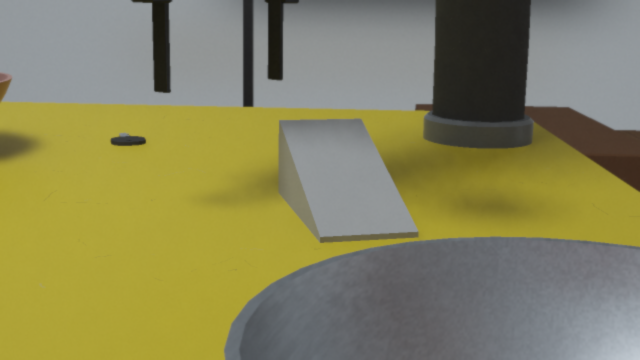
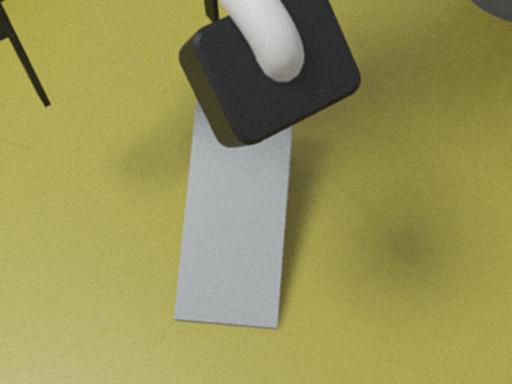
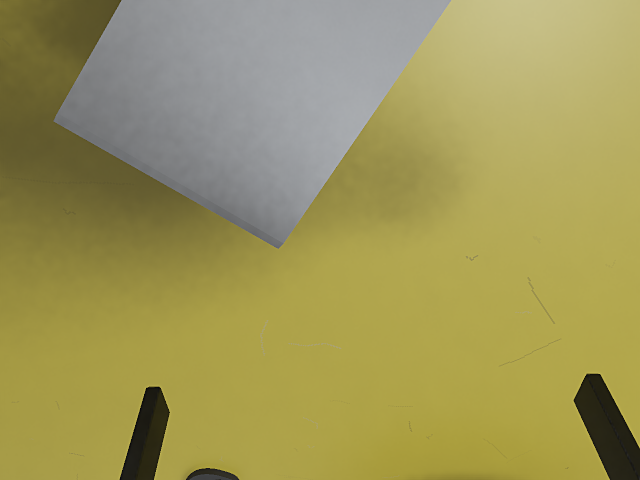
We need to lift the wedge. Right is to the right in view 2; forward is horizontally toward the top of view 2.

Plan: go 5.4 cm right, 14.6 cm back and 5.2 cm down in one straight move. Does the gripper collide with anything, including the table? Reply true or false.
false
